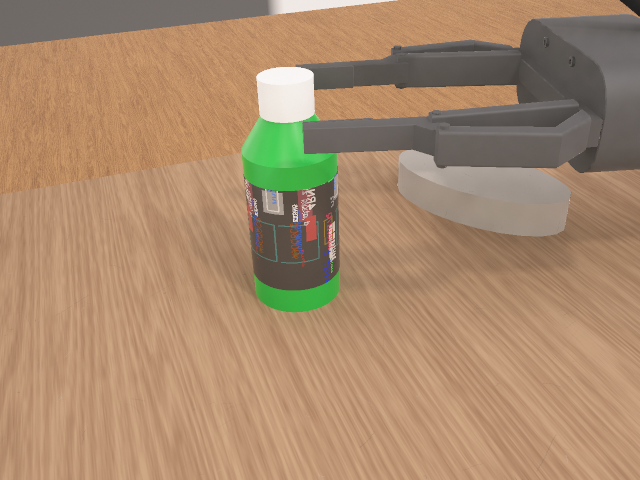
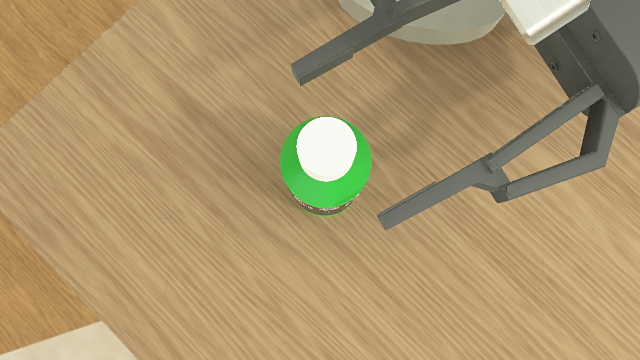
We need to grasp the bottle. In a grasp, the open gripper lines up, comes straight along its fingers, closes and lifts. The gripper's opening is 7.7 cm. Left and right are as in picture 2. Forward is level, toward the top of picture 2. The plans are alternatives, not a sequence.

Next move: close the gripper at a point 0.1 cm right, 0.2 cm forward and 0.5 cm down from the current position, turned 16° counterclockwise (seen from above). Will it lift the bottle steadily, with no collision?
No

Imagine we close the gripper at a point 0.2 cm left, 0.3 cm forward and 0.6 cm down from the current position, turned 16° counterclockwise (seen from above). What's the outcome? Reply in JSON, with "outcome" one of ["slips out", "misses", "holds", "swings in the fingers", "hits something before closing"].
{"outcome": "slips out"}

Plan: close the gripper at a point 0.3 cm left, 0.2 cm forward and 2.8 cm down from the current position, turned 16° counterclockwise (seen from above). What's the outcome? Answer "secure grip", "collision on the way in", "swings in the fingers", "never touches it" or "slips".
secure grip
